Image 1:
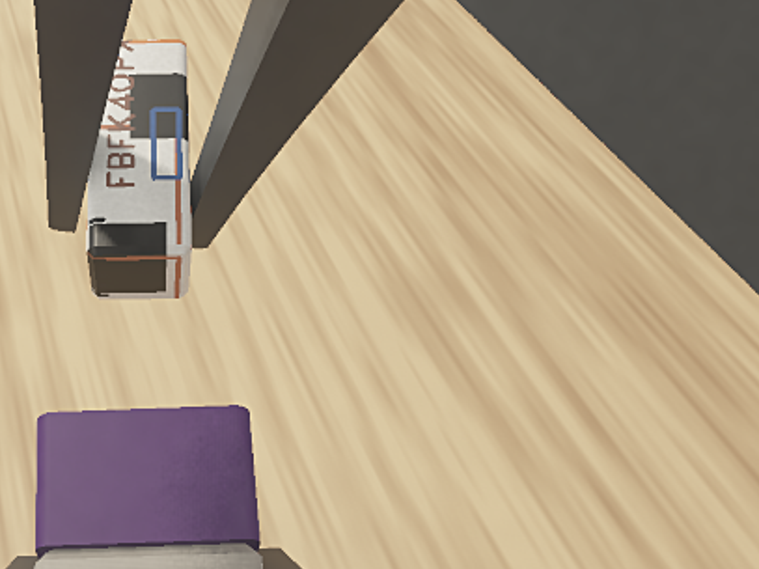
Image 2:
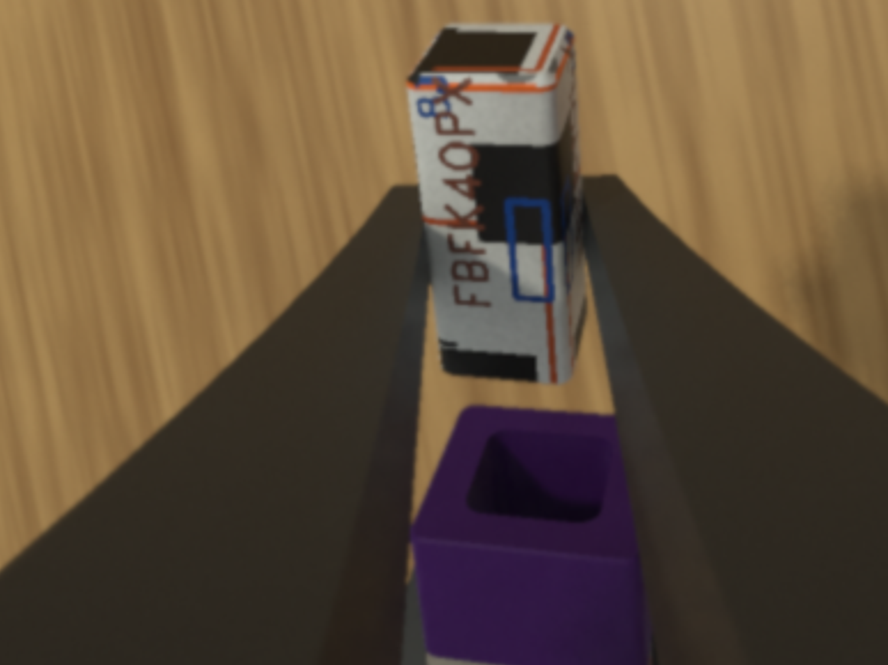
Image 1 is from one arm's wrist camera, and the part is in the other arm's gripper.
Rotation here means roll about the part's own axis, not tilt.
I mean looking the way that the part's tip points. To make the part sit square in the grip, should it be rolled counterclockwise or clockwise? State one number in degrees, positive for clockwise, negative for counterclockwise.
-13
